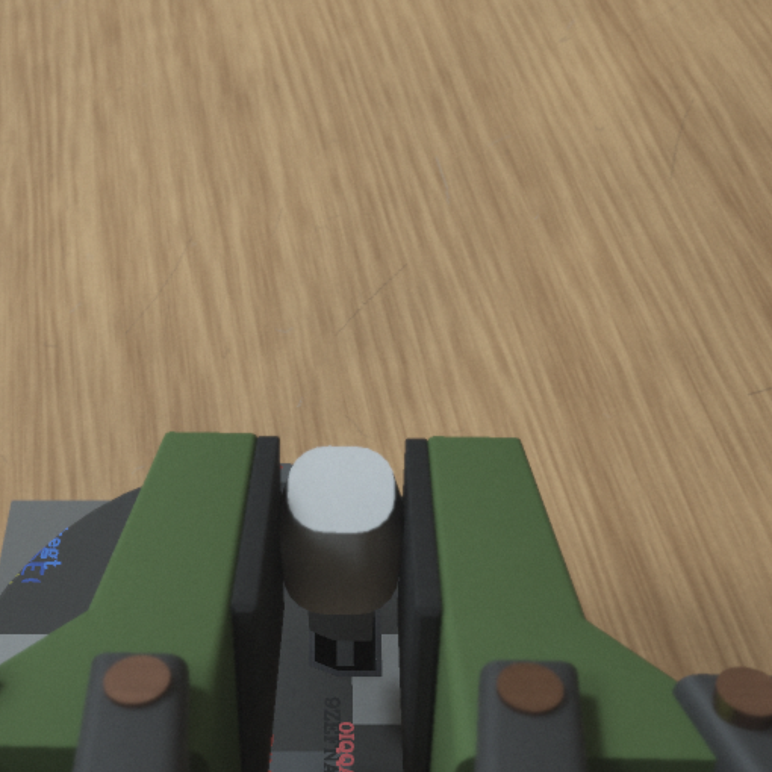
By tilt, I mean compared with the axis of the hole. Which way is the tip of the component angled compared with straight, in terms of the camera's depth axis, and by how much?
Away from the camera, 1.5°
